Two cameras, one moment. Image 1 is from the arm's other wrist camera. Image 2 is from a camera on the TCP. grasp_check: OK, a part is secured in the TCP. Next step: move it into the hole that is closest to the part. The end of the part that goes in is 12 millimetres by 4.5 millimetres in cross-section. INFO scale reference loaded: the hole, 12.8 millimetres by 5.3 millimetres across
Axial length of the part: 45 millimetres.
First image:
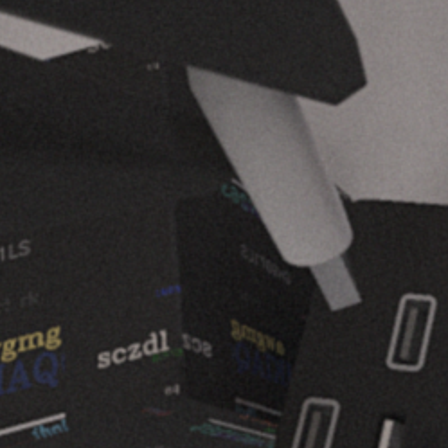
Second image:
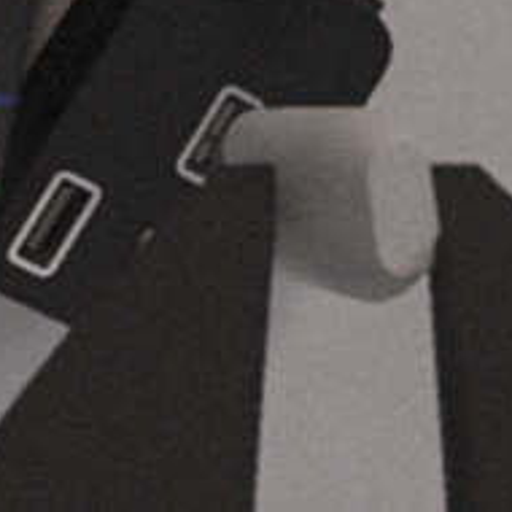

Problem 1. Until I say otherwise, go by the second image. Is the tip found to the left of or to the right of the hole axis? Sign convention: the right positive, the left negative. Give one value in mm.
-1
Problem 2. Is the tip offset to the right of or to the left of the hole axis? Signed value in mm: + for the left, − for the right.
1
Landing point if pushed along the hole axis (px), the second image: (209, 118)
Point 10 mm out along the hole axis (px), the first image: (387, 315)
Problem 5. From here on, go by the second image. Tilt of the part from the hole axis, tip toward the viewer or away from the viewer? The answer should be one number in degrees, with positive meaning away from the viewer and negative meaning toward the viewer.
14
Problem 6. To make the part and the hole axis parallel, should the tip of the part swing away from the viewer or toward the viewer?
Toward
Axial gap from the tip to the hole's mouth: 22 mm
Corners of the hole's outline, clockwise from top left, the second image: (228, 90), (259, 107), (212, 183), (181, 167)
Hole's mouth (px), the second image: (220, 137)
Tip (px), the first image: (339, 281)
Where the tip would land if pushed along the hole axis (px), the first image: (399, 322)
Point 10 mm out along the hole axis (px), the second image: (229, 164)
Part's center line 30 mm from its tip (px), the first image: (262, 123)
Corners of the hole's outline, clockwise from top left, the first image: (405, 298), (432, 300), (418, 366), (390, 364)
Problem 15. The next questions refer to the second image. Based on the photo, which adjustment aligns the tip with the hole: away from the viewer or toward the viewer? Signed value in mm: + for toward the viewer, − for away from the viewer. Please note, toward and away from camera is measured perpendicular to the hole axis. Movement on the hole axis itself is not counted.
-3
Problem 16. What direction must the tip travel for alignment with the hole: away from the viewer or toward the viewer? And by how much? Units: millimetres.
Away, 3 mm
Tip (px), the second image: (228, 182)
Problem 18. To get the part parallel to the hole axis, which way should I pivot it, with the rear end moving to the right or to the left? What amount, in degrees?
Left, 19 degrees
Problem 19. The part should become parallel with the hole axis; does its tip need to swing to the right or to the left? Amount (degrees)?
Right, 19 degrees
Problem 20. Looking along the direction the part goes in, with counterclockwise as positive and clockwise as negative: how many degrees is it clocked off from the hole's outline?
35°
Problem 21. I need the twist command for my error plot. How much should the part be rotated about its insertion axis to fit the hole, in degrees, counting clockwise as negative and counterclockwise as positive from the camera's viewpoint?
-35°
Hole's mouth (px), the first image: (411, 332)
